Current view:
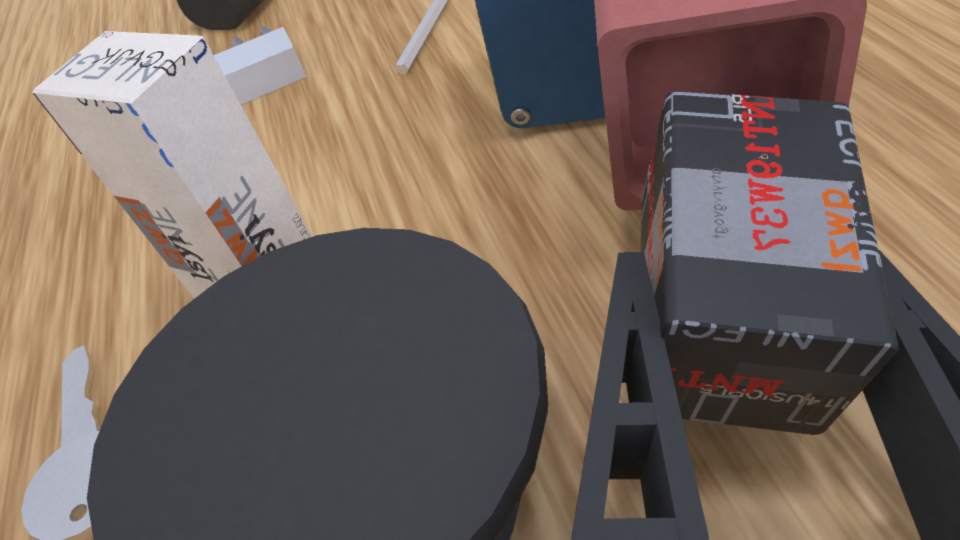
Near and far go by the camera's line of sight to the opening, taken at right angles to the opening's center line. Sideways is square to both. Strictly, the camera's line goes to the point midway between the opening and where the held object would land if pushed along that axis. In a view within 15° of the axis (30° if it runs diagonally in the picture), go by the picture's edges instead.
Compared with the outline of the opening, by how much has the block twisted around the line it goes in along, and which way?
Clockwise, 11°.
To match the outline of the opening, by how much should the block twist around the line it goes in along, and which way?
Anticlockwise, 11°.
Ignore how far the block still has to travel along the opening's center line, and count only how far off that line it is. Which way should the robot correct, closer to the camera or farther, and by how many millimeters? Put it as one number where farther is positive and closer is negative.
-5.7 mm
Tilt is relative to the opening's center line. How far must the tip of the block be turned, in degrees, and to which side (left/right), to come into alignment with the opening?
7 degrees, left
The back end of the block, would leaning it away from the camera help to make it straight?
No
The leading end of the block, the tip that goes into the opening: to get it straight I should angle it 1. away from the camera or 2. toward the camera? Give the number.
1
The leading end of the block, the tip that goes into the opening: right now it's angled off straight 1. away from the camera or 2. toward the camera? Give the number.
2
